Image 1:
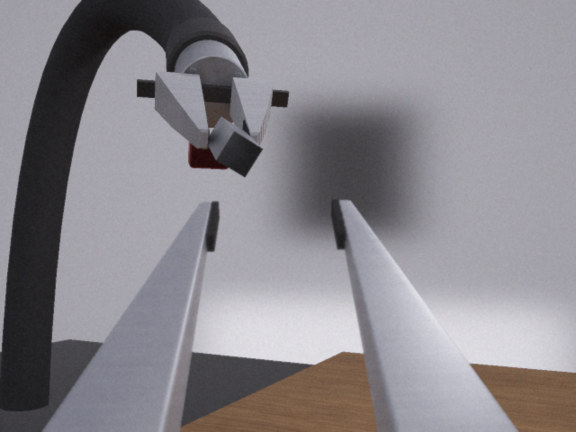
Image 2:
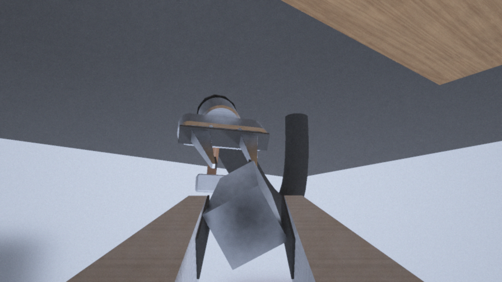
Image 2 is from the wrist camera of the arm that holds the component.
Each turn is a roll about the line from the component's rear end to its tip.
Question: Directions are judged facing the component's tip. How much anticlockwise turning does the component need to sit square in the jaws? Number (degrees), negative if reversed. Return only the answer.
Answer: 28

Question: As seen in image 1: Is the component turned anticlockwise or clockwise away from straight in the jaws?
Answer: clockwise

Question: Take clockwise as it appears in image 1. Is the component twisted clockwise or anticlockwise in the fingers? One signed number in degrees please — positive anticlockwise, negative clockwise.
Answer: -28
